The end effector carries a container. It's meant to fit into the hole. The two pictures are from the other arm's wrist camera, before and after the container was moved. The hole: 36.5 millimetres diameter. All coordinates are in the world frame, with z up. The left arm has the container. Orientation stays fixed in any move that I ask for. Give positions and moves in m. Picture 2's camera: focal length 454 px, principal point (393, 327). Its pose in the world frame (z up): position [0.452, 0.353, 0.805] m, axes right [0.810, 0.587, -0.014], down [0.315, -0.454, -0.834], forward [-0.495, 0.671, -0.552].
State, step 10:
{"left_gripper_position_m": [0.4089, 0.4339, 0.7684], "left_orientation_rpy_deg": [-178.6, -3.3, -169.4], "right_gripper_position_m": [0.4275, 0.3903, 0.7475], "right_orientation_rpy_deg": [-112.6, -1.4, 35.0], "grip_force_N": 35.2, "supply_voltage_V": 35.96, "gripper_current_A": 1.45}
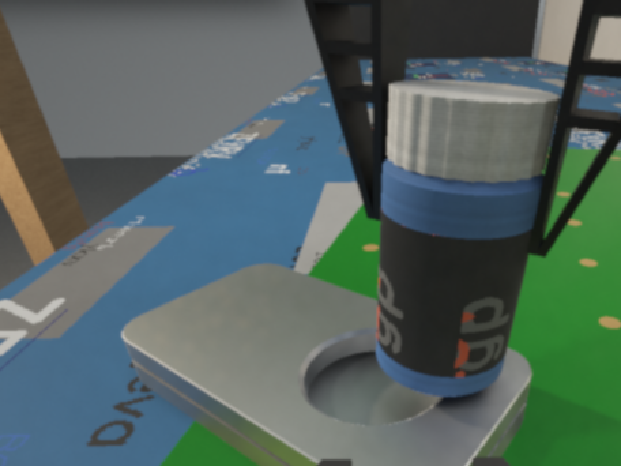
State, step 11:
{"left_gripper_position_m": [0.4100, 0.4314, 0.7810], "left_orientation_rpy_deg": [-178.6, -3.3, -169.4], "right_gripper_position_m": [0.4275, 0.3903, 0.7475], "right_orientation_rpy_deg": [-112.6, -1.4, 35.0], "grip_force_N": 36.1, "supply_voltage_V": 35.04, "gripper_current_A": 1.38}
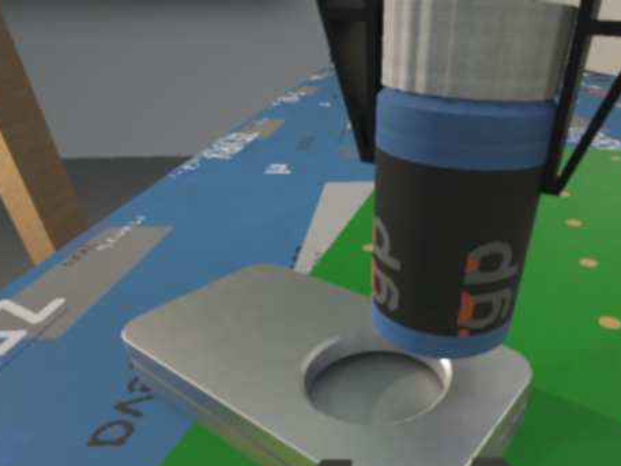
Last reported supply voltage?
35.04 V

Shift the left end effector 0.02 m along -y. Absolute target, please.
[0.4100, 0.4114, 0.7810]
